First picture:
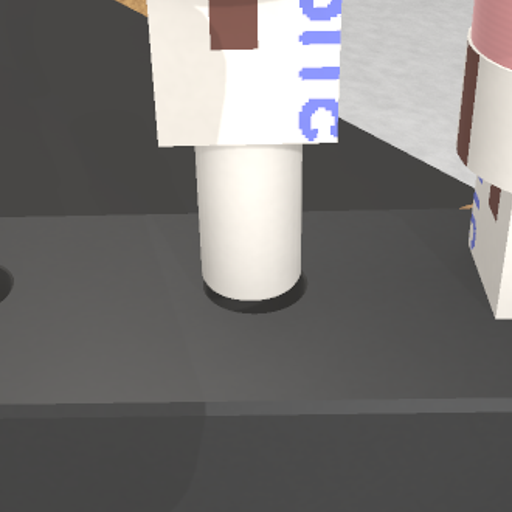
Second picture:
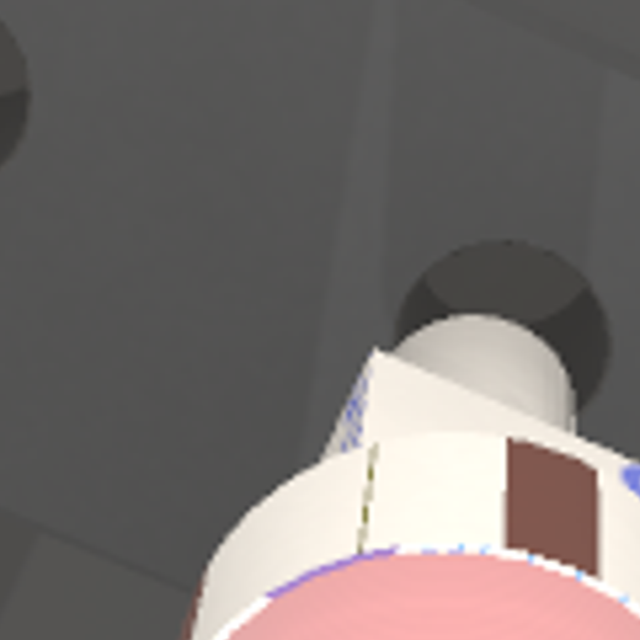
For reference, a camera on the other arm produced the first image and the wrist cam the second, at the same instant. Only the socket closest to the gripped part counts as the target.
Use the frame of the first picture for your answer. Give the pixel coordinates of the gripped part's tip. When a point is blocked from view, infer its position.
[251, 273]
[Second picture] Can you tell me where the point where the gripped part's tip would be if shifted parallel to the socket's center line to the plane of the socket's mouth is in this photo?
[475, 387]
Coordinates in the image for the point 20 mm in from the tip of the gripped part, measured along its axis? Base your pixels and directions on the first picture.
[246, 63]
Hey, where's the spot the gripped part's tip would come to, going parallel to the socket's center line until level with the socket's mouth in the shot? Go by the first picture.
[252, 297]
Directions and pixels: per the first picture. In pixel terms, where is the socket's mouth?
[255, 283]
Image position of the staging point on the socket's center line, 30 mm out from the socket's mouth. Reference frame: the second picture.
[490, 627]
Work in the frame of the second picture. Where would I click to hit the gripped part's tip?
[473, 407]
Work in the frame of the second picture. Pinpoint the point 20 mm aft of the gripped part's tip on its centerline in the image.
[462, 592]
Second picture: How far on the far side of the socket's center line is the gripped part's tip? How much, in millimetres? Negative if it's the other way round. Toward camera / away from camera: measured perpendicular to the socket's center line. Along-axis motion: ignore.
2.0
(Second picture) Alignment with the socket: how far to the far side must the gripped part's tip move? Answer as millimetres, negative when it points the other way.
-2.0
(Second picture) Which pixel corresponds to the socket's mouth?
[502, 346]
